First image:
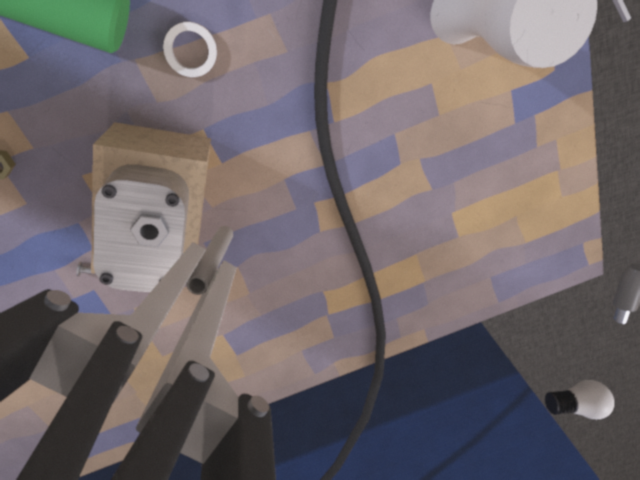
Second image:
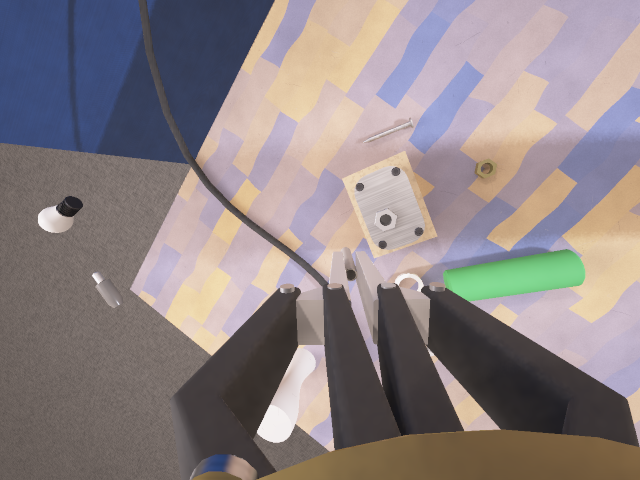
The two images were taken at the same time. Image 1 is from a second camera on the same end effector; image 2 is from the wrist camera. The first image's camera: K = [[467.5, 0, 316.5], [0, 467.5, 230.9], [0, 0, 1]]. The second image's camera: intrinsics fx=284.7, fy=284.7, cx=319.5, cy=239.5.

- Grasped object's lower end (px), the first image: x=224, y=233
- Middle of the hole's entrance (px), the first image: x=149, y=232
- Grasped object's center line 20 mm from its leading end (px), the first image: x=214, y=252
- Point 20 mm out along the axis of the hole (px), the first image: x=140, y=255
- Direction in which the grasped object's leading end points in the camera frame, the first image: [0.00, -0.34, 0.94]
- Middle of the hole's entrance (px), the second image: x=385, y=220
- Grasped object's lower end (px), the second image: x=345, y=252
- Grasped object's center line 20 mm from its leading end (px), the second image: x=347, y=260
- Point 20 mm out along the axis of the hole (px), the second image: x=385, y=223
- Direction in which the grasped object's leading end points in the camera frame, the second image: [0.03, -0.19, 0.98]
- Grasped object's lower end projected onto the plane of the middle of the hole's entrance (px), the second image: x=347, y=248
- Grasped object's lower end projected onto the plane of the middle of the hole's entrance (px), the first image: x=225, y=222
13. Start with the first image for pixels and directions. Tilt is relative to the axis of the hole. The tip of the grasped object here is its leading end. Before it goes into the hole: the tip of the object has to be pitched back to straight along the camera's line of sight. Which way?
Toward the lens
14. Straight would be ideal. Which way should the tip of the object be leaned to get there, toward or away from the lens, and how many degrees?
Toward the lens, 4°
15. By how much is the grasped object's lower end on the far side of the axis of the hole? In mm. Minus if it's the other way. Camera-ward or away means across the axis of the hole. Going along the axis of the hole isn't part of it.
-11.5
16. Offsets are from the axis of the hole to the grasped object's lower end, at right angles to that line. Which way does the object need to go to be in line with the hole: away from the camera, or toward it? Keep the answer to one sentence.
It needs to go away from the camera.
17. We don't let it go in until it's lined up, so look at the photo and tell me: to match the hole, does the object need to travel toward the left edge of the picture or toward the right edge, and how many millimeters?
Toward the left edge, 29.5 mm
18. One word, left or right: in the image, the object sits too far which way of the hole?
right
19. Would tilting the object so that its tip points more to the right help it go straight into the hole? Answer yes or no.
no
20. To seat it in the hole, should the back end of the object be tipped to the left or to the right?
right
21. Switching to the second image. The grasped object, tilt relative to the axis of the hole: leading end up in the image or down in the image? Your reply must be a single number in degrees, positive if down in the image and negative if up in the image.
-1
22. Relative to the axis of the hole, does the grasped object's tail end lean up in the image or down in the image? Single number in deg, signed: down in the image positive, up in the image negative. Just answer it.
1
